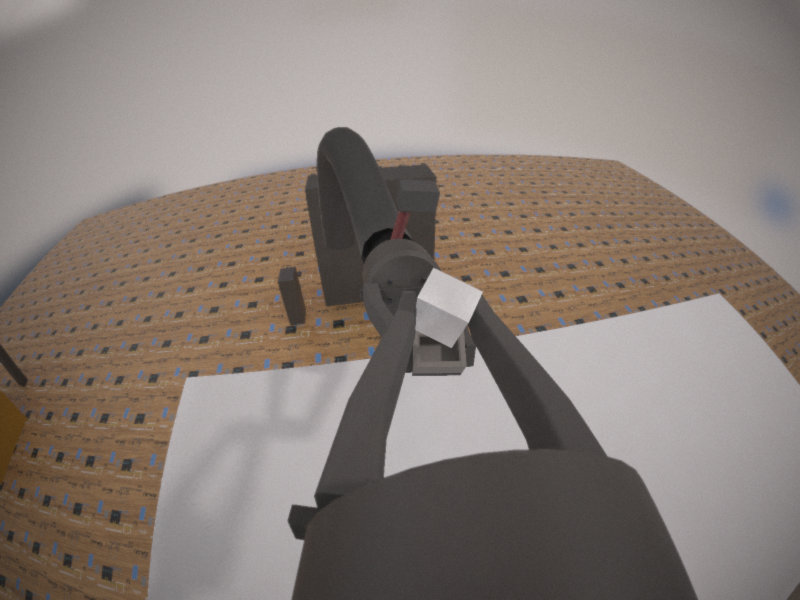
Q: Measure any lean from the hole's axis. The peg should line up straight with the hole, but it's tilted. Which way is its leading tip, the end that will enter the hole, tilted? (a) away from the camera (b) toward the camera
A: a
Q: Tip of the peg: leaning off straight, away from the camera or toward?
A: Away
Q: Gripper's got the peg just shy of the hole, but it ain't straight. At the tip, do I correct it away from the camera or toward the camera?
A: Toward
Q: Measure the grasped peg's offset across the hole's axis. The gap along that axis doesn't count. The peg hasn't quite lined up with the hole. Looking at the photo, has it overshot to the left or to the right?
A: It has overshot to the left.
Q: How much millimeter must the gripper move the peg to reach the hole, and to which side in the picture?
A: 5.0 mm to the right
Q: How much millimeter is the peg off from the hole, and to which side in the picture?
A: 5.0 mm to the left
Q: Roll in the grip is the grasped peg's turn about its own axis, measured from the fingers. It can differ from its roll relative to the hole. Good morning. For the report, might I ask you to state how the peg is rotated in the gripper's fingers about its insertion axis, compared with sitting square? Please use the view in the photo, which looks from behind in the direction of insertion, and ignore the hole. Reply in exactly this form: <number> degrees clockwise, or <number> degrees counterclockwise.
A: 25 degrees clockwise
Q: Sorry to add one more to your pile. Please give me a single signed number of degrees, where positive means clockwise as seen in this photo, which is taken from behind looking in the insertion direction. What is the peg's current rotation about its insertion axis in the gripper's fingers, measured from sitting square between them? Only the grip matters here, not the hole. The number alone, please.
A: 25
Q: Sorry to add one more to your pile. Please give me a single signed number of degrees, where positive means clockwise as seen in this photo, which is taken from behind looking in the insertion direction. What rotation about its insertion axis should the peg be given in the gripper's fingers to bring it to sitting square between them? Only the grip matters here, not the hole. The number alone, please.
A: -25
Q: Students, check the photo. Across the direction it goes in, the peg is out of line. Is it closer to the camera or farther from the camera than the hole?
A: Farther
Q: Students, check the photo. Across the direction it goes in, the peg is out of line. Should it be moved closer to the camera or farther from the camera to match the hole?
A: Closer
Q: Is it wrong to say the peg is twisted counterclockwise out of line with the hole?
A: Yes
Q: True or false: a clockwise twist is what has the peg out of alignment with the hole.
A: True
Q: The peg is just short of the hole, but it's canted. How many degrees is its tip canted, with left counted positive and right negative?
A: +2°
